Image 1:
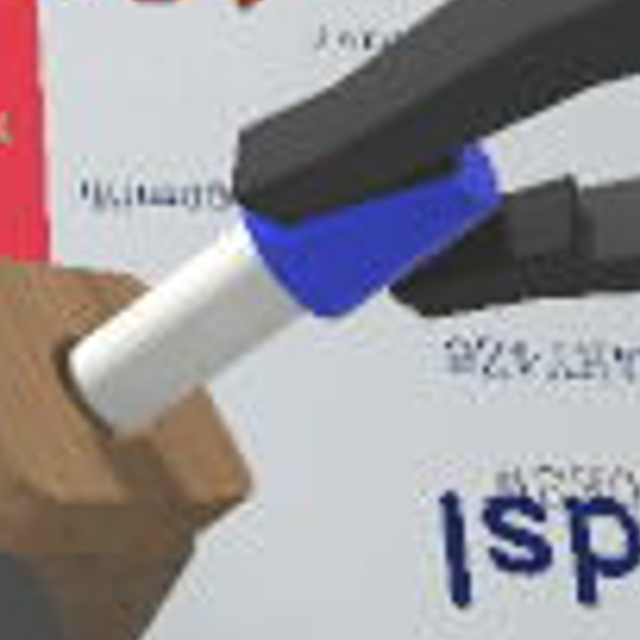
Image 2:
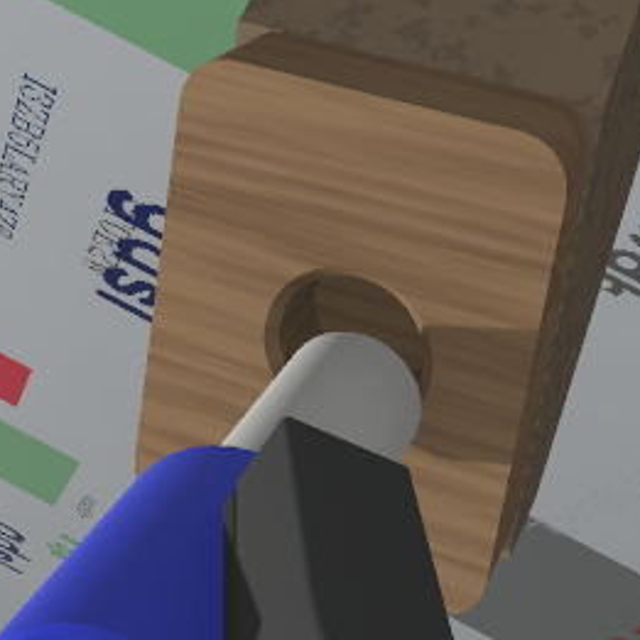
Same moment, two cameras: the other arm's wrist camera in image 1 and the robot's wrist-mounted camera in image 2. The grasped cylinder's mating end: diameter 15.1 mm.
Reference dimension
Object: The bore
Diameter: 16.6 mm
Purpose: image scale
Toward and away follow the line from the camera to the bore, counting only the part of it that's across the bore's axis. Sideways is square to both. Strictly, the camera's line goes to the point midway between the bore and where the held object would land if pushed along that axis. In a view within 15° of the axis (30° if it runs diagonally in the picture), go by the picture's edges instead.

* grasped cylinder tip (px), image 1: (104, 390)
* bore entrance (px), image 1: (101, 388)
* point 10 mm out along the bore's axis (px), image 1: (147, 349)
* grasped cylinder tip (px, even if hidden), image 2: (353, 396)
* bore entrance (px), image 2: (346, 351)
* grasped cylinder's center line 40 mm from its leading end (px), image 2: (221, 592)
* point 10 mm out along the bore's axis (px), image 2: (314, 389)
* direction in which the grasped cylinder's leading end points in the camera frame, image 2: [0.35, -0.18, 0.92]
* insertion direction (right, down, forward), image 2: [0.40, -0.21, 0.89]
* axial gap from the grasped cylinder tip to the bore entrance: 2.5 mm
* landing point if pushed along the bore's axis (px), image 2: (360, 386)
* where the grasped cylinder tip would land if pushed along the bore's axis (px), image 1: (93, 399)

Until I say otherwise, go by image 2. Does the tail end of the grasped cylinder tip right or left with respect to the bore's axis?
right

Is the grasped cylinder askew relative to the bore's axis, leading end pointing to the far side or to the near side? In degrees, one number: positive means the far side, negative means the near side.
3

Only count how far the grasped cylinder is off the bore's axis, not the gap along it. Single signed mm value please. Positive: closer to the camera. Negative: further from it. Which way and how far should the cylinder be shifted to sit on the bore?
2.3

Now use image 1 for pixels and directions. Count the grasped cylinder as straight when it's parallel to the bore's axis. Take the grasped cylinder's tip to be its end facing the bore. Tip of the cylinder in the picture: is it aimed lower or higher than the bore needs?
higher

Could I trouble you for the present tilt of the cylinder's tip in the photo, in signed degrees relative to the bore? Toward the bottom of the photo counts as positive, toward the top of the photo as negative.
-3°
